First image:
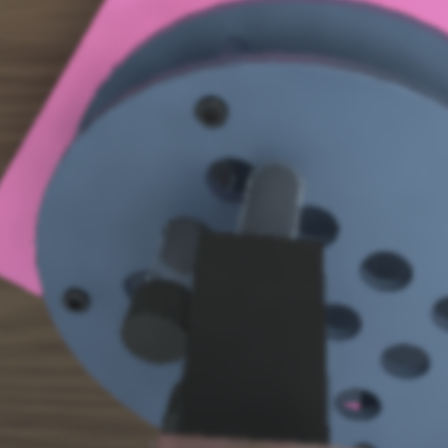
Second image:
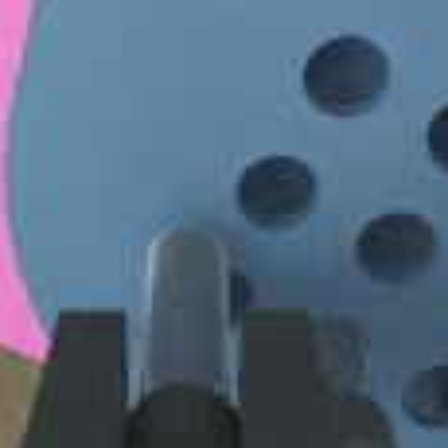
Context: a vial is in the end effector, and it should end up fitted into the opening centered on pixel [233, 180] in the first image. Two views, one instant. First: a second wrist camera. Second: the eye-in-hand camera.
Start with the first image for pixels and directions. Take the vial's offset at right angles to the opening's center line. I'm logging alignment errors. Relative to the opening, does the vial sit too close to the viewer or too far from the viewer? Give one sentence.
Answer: It sits too close to the viewer.
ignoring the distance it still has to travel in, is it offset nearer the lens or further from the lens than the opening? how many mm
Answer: nearer the lens, 5 mm
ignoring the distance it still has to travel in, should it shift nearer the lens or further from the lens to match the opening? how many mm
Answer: further from the lens, 5 mm
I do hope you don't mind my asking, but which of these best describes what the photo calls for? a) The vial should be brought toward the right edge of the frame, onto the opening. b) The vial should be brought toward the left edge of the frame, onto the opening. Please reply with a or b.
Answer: b
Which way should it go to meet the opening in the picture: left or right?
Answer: Left
